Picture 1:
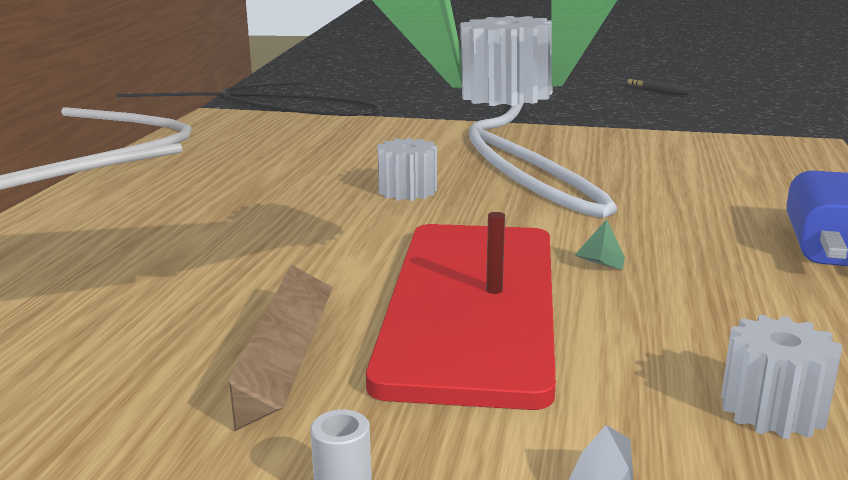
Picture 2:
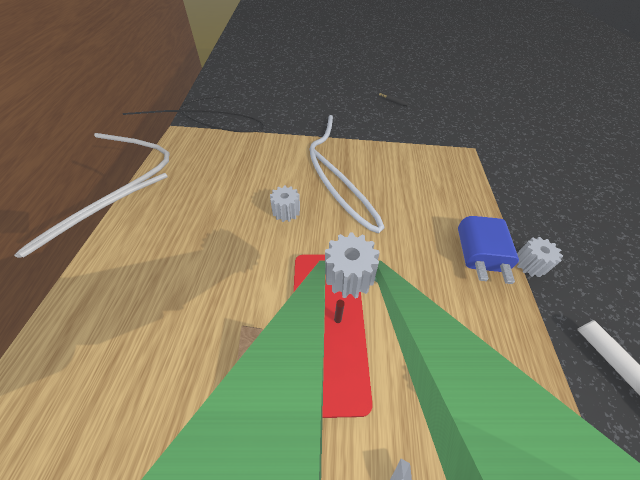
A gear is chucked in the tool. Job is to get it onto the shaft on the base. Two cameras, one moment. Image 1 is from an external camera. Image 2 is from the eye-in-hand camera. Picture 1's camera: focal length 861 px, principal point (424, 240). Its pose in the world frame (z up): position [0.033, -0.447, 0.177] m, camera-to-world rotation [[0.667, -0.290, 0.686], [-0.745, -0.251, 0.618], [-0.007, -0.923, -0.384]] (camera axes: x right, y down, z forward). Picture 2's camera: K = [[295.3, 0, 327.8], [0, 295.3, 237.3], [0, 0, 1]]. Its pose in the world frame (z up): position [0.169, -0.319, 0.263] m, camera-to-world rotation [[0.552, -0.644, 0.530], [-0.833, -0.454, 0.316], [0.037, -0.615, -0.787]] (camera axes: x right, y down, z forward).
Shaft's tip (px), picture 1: (496, 214)
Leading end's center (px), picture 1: (506, 95)
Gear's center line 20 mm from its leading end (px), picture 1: (506, 31)
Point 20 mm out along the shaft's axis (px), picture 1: (498, 158)
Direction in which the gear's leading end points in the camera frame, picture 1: [0.04, 0.92, 0.38]
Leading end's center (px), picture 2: (349, 276)
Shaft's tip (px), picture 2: (340, 303)
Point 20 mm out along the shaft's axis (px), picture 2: (342, 289)
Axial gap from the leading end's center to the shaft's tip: 42 mm
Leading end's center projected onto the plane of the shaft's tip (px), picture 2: (344, 307)
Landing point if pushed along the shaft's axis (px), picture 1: (503, 218)
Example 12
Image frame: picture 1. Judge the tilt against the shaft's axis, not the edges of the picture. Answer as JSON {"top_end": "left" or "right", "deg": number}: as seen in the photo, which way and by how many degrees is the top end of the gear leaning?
{"top_end": "left", "deg": 2}
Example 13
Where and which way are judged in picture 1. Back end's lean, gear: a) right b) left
b
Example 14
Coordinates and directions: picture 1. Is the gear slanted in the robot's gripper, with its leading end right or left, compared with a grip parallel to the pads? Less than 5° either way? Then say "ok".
ok
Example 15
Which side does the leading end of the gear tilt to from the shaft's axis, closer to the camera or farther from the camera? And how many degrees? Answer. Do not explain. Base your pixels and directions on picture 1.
0°
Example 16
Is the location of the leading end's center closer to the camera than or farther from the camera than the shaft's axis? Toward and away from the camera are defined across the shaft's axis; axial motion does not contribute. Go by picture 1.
Closer
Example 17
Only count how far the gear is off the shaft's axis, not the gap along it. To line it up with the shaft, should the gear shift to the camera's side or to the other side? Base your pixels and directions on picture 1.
the other side
